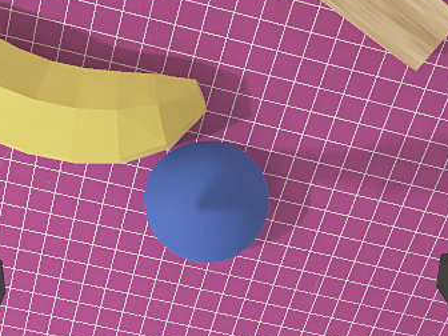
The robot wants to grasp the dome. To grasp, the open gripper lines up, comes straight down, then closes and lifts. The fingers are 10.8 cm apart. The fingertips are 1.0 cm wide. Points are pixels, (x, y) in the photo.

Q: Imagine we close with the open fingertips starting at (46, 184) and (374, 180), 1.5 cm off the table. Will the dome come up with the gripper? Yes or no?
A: No
